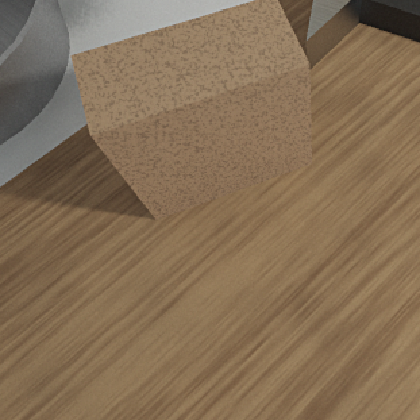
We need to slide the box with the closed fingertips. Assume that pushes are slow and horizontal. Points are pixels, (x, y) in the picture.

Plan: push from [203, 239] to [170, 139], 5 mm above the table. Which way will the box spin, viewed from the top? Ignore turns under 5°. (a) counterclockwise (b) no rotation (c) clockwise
c

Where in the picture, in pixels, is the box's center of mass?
[209, 118]
